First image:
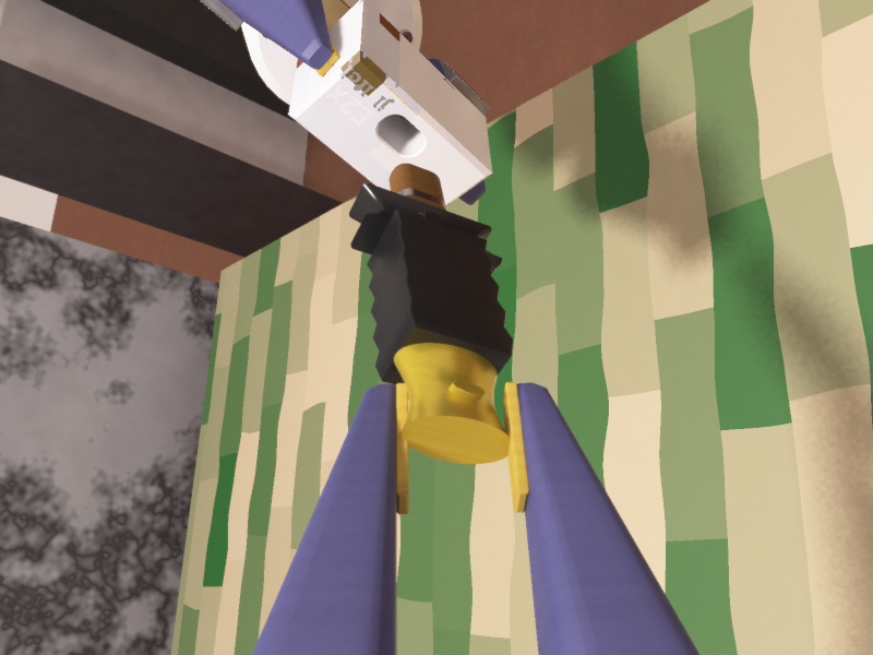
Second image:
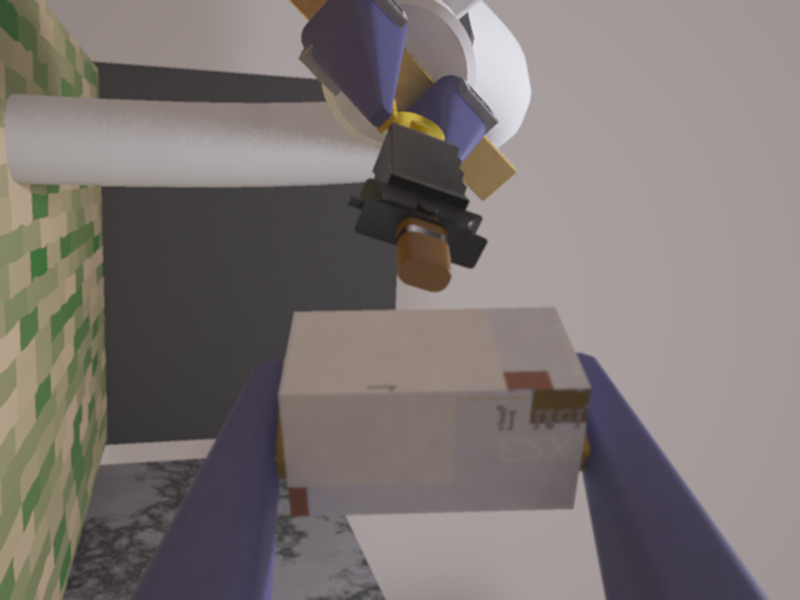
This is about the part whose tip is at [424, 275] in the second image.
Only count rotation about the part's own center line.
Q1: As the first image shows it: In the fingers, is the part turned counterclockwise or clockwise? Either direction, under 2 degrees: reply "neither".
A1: Clockwise
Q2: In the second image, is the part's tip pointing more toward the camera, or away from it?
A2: Toward
